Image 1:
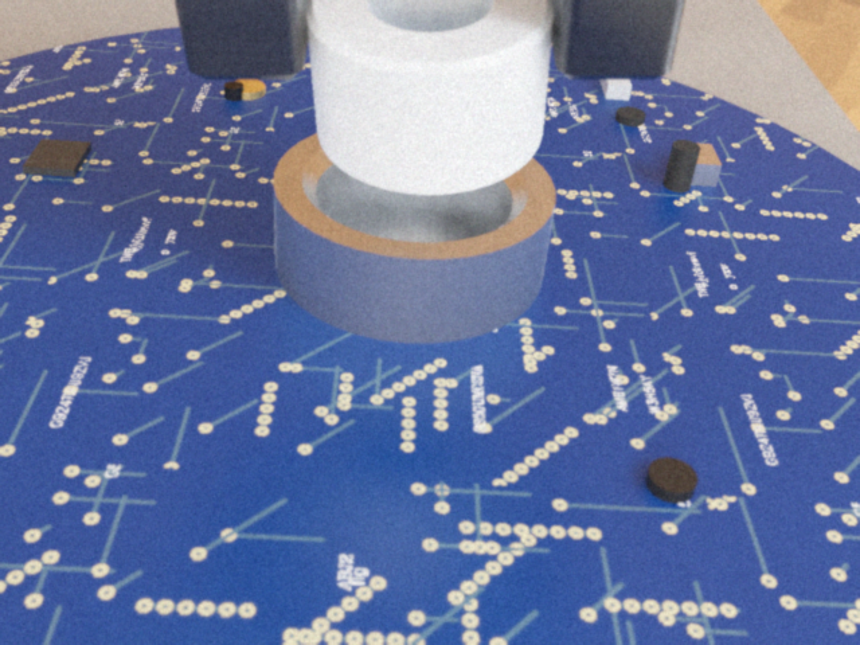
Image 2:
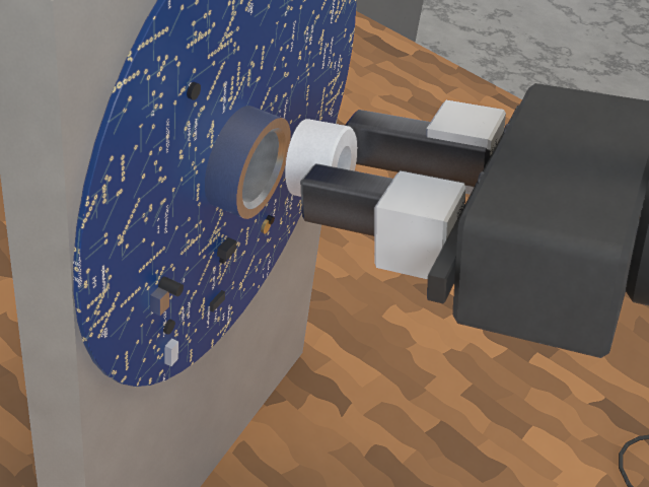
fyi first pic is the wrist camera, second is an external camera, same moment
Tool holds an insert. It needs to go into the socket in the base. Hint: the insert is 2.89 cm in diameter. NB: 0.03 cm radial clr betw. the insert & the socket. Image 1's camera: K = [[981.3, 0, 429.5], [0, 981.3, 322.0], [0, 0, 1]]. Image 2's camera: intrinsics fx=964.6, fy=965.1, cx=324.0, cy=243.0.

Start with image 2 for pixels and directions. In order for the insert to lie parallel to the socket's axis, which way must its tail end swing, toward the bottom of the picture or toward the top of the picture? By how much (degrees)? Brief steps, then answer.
Leading end at (301, 157)
10 mm back along its center line: (326, 162)
If it were straight, that would be at (325, 166)
The difference has a component of 4.6 px toward the top of the picture
At about 2.7 px/mm, that's 4.6 / 2.7 = 1.7 mm
Its tail end leans asin(1.7 / 10) = 10° that way, so its leading end points toward the bottom of the picture
Answer: Down, 10 degrees
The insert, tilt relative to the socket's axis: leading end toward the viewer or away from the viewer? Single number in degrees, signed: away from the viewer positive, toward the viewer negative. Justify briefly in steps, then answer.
Leading end at (301, 157)
10 mm back along its center line: (326, 162)
If it were straight, that would be at (325, 166)
The difference has a component of 0.3 px toward the viewer
At about 0.83 px/mm, that's 0.3 / 0.83 = 0.4 mm
Its tail end leans asin(0.4 / 10) = 2° that way, so its leading end points away from the viewer
Answer: 2
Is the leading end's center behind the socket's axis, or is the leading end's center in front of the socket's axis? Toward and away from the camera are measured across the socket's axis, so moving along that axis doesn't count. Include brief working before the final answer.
Image 2: leading end at (301, 157), socket at (264, 168)
Image 1: leading end at (429, 123), socket at (415, 181)
Let g be the gap along the axis, d the offset away from image 2's camera, and s the offset downward in image 2
s ≈ -9.3 mm
In image 2 it looks 11.2 mm out along the axis: 0.93 g + 0.36 d = 11.2
In image 1 it looks 1.3 mm across the axis (right is positive): -0.8 d + 0.6 s = 1.3
Solving: g = 15.4 mm, d = -8.6 mm
Answer: In front
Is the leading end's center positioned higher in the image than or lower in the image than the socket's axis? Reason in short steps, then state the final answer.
Leading end at (301, 157), socket at (264, 168)
Gap along the axis ≈ 15.4 mm
Pushed straight in, it lands at (265, 143)
Its miss has a component of 24.3 px toward the top of the picture
Scale that way ≈ 2.61 px/mm
Offset = 24.3 / 2.61 = 9.3 mm
Answer: Higher
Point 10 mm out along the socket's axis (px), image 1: (420, 119)
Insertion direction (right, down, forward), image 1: [-0.07, 0.80, 0.60]
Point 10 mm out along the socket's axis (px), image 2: (287, 177)
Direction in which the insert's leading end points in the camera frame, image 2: [-0.92, -0.21, 0.33]
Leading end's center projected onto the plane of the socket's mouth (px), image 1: (421, 226)
